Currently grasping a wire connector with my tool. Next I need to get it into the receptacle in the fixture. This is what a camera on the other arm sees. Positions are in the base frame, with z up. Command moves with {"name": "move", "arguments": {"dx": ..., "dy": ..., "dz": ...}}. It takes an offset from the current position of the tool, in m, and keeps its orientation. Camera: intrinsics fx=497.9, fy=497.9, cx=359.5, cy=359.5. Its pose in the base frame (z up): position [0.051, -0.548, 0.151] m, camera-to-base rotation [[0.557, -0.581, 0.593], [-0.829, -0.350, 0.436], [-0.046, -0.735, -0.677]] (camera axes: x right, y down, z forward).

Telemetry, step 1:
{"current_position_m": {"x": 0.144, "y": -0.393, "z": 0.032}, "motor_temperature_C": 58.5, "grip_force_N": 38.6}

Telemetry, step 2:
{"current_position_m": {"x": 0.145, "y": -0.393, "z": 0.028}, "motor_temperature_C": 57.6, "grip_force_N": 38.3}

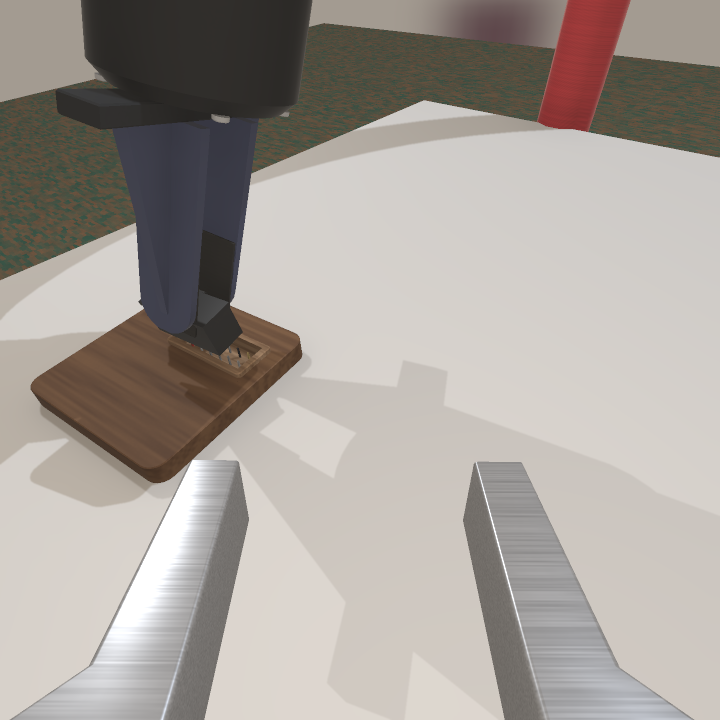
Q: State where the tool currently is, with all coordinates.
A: {"x": 0.145, "y": -0.393, "z": 0.028}
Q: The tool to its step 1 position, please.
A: {"name": "move", "arguments": {"dx": -0.001, "dy": 0.000, "dz": 0.004}}
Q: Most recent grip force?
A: 38.3 N
